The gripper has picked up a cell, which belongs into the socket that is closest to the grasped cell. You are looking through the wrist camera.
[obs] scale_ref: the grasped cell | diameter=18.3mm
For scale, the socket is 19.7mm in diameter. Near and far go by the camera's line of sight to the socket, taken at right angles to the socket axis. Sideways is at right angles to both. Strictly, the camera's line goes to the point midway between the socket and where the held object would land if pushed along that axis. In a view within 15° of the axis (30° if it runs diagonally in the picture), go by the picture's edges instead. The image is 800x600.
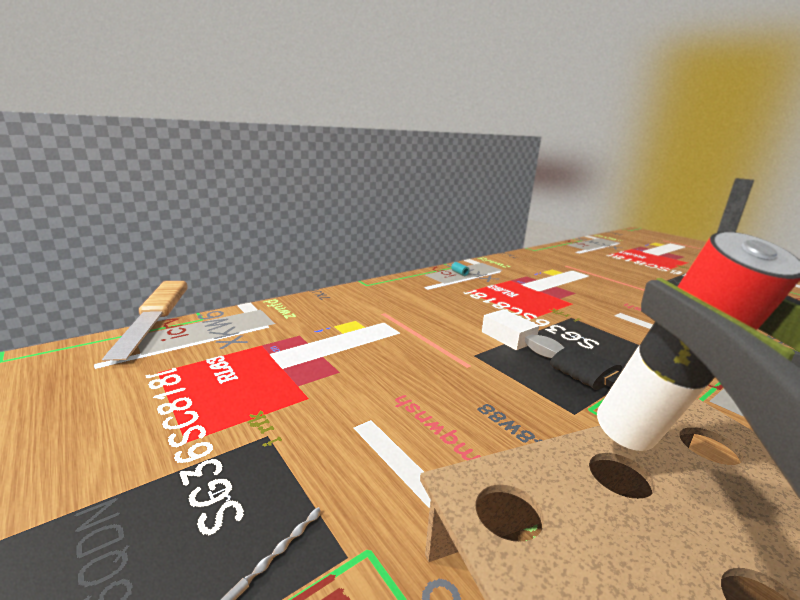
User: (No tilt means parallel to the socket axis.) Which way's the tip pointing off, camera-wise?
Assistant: Away from the camera.
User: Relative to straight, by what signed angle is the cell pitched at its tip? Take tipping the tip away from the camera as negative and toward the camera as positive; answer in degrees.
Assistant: -12.4°
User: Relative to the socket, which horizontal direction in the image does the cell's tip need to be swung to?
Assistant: Right
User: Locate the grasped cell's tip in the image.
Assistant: [626, 425]
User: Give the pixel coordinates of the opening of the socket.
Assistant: [621, 474]
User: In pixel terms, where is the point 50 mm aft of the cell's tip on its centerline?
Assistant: [717, 304]
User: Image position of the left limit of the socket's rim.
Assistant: [589, 460]
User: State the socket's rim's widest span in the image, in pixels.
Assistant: 71 px
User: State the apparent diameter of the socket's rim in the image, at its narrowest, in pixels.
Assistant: 37 px
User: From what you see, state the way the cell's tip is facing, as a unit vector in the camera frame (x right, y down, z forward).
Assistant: [-0.09, 0.77, 0.63]
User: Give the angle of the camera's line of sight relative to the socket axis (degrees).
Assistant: 52.1°
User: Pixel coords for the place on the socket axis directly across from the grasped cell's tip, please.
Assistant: [636, 428]
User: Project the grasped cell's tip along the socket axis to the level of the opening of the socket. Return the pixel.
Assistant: [612, 471]
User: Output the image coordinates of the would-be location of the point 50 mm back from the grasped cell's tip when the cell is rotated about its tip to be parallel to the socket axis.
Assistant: [673, 275]
